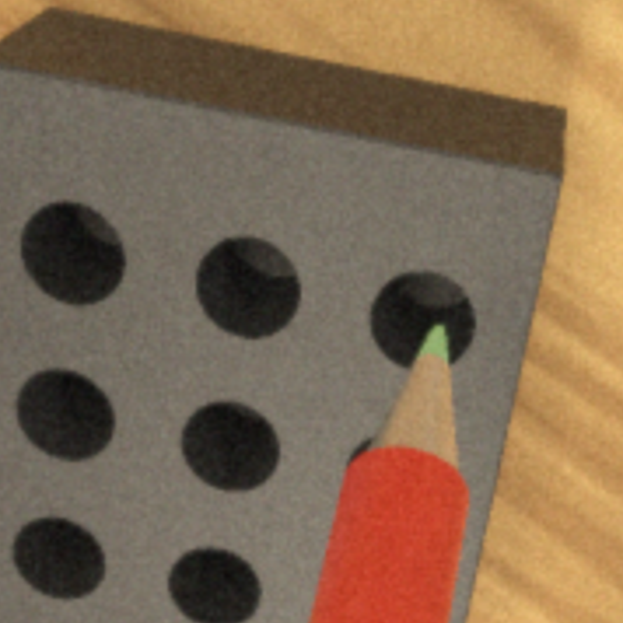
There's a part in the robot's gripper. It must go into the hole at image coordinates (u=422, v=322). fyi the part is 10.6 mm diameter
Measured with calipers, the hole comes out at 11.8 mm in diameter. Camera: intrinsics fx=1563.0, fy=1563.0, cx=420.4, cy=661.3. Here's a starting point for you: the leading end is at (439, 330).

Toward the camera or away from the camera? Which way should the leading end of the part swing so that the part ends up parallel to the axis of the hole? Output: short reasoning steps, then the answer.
Leading end at (439, 330)
20 mm back along its center line: (406, 491)
If it were straight, that would be at (419, 421)
The difference has a component of 77.3 px away from the camera
At about 11.19 px/mm, that's 77.3 / 11.19 = 6.9 mm
Its rear end leans asin(6.9 / 20) = 20° that way, so its leading end points toward the camera
Answer: Away

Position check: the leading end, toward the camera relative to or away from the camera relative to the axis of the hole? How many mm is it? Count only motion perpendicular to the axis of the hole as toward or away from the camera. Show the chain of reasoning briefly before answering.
Leading end at (439, 330), hole at (422, 322)
Gap along the axis ≈ 31.1 mm
Pushed straight in, it lands at (461, 223)
Its miss has a component of 105.1 px toward the camera
Scale that way ≈ 8.92 px/mm
Offset = 105.1 / 8.92 = 11.8 mm
Answer: Toward, 11.8 mm
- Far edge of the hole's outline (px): (411, 370)
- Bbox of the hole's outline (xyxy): [369, 270, 475, 372]
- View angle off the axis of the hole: 21°
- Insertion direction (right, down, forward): [0.09, -0.54, 0.84]
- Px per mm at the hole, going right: 9.0
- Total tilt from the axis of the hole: 20°
